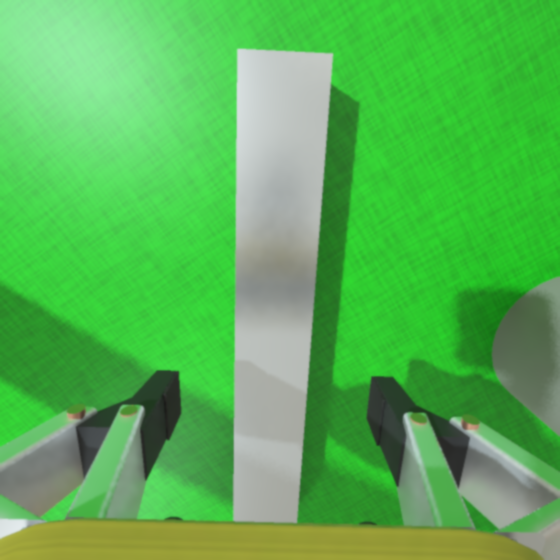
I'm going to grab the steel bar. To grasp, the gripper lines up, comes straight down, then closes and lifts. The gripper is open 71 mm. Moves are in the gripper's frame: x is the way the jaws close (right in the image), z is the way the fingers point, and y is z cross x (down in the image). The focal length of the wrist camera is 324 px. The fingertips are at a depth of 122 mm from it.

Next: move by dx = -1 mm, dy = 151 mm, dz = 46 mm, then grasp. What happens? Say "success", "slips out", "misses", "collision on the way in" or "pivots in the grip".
misses

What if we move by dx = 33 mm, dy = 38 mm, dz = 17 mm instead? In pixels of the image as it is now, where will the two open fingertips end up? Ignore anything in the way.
(266, 444) and (421, 448)

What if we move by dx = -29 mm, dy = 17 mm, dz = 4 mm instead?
(115, 420) and (290, 425)
